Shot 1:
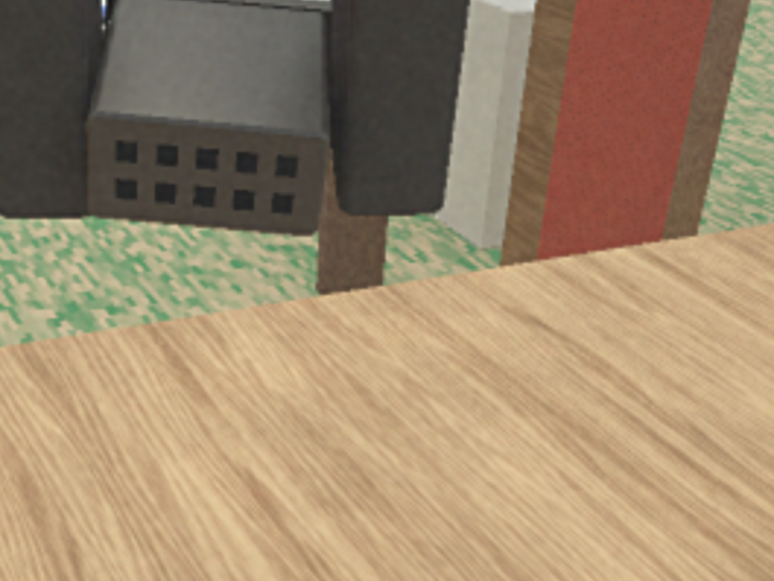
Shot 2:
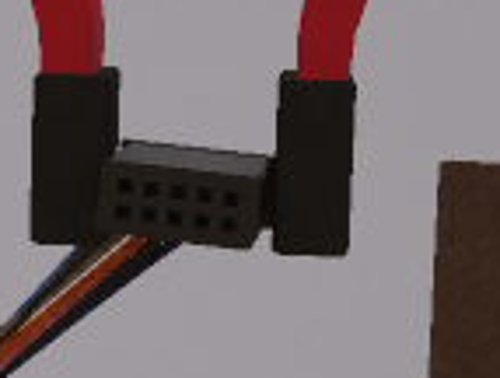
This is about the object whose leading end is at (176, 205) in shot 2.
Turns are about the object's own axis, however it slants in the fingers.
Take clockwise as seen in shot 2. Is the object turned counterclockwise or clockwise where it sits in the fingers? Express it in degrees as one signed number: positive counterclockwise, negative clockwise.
-5
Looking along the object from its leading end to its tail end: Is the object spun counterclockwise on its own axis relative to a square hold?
no
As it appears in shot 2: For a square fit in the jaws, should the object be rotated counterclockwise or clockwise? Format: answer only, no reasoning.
counterclockwise
